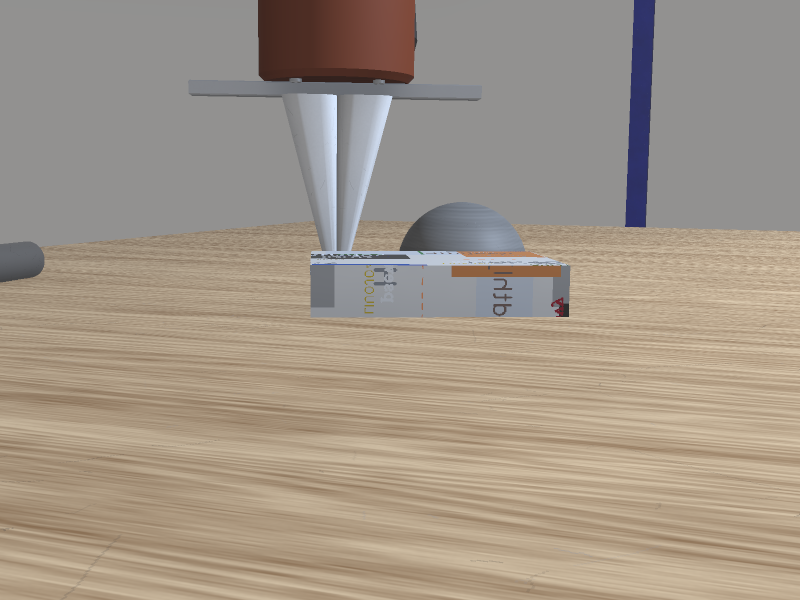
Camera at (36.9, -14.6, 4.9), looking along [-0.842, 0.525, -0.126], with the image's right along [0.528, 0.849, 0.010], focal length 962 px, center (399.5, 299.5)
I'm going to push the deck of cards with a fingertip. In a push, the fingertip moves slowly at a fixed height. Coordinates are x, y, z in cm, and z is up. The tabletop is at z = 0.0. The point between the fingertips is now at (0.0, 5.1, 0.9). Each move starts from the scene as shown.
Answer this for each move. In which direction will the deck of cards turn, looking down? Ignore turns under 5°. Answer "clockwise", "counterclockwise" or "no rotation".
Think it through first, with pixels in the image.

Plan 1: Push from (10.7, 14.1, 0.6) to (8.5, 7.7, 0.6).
Center of mass: (430, 281)
Path: (668, 292) to (502, 294)
Looking along the push, its line passes 1.7 cm left of the center of mass.
Pushing on the left turns it clockwise.
Answer: clockwise

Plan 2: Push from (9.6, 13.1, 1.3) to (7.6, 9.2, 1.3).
Center of mass: (430, 281)
Path: (630, 272) to (520, 272)
Looking along the push, its line passes 0.1 cm right of the center of mass.
That leaves almost no lever to turn it.
Answer: no rotation

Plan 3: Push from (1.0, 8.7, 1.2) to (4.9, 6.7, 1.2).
Center of mass: (430, 281)
Path: (418, 262) to (429, 271)
Looking along the push, its line passes 0.1 cm left of the center of mass.
That leaves almost no lever to turn it.
Answer: no rotation

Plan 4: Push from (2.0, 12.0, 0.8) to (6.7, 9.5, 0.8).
Center of mass: (430, 281)
Path: (488, 269) to (512, 282)
Looking along the push, its line passes 3.4 cm left of the center of mass.
Pushing on the left turns it clockwise.
Answer: clockwise

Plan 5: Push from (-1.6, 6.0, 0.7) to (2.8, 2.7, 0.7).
Center of mass: (430, 281)
Path: (336, 269) to (315, 282)
Looking along the push, its line passes 4.6 cm right of the center of mass.
Pushing on the right turns it counterclockwise.
Answer: counterclockwise

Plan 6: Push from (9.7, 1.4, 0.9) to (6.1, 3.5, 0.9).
Center of mass: (430, 281)
Path: (373, 299) to (373, 285)
Looking along the push, its line passes 2.2 cm left of the center of mass.
Pushing on the left turns it clockwise.
Answer: clockwise
